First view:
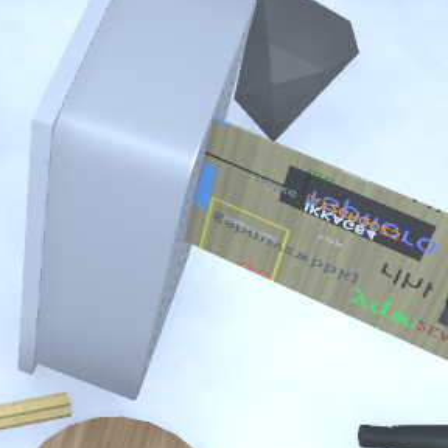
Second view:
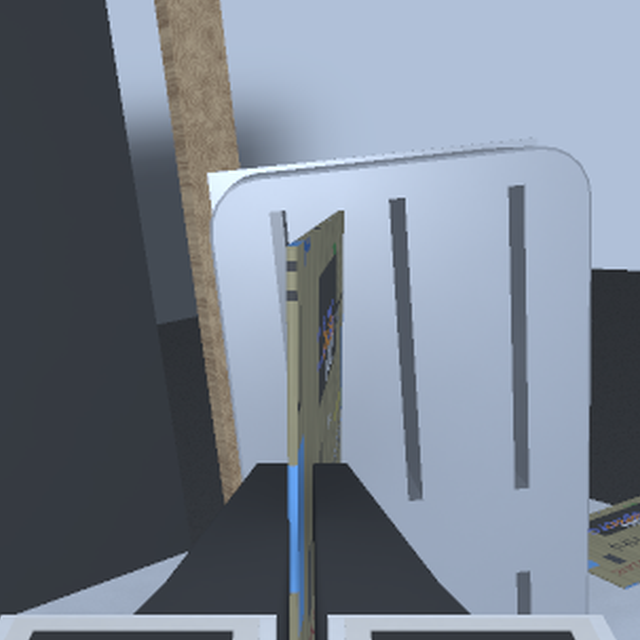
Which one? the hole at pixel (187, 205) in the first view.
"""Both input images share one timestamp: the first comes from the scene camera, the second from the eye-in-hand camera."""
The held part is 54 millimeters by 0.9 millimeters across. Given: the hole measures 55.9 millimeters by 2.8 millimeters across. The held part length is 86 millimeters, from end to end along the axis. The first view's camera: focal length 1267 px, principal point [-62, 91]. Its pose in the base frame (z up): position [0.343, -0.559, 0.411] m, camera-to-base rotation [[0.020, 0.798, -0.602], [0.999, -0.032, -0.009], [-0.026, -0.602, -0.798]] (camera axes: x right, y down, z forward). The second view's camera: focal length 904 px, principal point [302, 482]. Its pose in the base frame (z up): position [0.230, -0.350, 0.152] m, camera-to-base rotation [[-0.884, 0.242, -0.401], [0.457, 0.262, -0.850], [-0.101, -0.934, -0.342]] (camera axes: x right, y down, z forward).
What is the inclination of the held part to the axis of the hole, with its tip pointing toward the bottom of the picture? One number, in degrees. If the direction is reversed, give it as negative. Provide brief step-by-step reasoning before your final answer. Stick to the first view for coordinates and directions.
Tip at [198, 182]
50 mm back along its center line: [375, 259]
If it were straight, that would be at [380, 242]
The difference has a component of 17.2 px toward the bottom of the picture
At about 3.78 px/mm, that's 17.2 / 3.78 = 4.6 mm
Its tail end leans asin(4.6 / 50) = 5° that way, so its tip points toward the top of the picture
Answer: -5
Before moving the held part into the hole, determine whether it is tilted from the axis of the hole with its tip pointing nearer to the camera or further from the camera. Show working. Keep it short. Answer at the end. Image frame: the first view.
If it were straight, the held part would be seen about 87° from end-on
It's seen about 81° from end-on
Its tail end leans 87 - 81 = 6° nearer to the camera, so its tip points further from the camera
Answer: Further
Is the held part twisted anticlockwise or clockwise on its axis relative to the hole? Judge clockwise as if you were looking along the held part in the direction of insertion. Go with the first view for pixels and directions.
Clockwise
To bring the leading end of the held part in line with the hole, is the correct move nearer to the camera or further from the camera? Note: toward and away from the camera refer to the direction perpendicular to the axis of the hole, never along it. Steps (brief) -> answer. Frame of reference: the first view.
The first view: tip at [198, 182], hole at [187, 205]
The second view: tip at [339, 365], hole at [294, 370]
Let g be the gap along the axis, d the offset away from the first view's camera, and s the offset downward in the first view
s ≈ -7.0 mm
In the first view it looks 0.9 mm out along the axis: 1.0 g + 0.05 d = 0.9
In the second view it looks 0.5 mm out along the axis: 0.22 g + 0.84 d + 0.49 s = 0.5
Solving: g = 0.7 mm, d = 4.5 mm
Answer: Nearer
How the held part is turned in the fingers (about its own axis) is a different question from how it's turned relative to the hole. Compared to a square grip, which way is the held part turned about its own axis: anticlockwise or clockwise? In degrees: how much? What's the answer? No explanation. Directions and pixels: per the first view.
0°
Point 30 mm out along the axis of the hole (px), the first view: [296, 241]
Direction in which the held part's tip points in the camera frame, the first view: [-0.85, -0.38, 0.35]
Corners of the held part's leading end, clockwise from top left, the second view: [338, 218], [343, 218], [340, 498], [335, 498]
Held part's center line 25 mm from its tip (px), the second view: [331, 397]
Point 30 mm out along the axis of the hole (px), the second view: [301, 414]
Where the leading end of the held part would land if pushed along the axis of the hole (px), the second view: [339, 364]
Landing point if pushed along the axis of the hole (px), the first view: [196, 181]
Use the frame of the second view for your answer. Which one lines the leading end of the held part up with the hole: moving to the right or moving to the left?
Left
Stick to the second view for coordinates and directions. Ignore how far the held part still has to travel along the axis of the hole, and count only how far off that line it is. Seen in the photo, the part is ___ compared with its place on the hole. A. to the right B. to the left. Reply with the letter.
A
